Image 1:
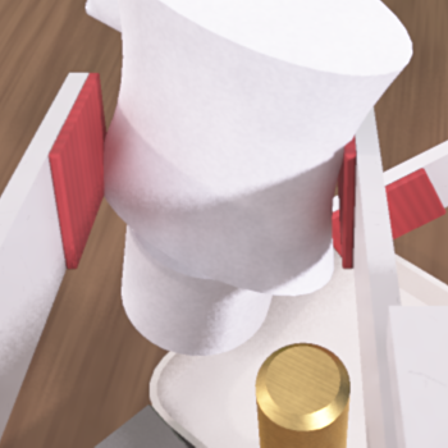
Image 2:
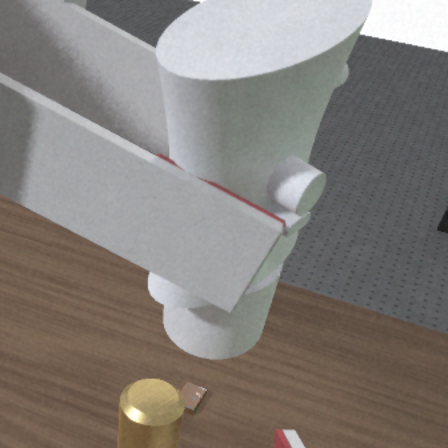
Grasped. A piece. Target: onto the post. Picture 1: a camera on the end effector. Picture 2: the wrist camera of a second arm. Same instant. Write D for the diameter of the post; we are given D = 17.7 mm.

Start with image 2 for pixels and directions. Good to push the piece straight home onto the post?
No. Tilt the piece's rear end 11° away from the camera, pivoting on its bottom. Shift the piece 12 mm left and 17 mm towards the camera. Then guide it straight on.
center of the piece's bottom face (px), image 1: [196, 290]
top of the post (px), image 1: [302, 379]
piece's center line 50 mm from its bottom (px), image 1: [234, 88]
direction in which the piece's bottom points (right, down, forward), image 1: [-0.19, 0.71, 0.67]
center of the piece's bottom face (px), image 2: [212, 320]
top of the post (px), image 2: [153, 396]
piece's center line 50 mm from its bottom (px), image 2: [248, 135]
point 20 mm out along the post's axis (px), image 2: [160, 337]
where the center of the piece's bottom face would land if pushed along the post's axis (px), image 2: [204, 360]
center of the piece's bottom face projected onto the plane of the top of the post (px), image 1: [203, 333]
